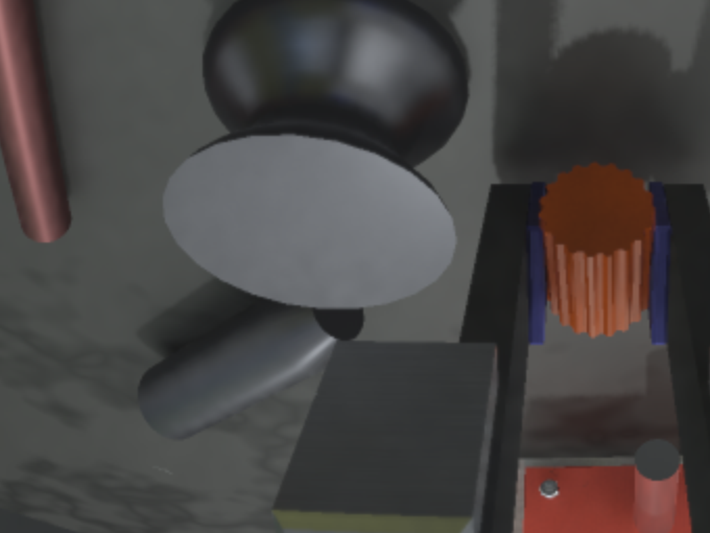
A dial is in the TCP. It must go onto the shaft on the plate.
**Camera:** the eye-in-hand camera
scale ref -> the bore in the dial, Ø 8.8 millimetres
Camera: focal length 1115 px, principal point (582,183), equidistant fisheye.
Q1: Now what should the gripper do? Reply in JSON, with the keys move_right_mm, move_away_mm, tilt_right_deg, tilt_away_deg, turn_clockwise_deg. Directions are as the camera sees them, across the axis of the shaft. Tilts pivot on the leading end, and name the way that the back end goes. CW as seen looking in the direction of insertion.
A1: {"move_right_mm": 9.3, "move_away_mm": -1.9, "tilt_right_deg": -1, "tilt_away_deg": 1, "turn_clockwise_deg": 0}
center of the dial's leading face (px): (598,291)
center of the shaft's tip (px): (657,459)
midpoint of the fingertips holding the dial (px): (596,237)
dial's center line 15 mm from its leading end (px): (597,232)
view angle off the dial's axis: 31°
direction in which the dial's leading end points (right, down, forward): [0.02, 0.60, 0.80]
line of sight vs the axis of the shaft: 23°
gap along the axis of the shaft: 56.3 mm
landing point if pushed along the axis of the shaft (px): (606,451)
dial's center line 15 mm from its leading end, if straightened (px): (595,231)
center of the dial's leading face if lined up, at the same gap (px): (664,302)
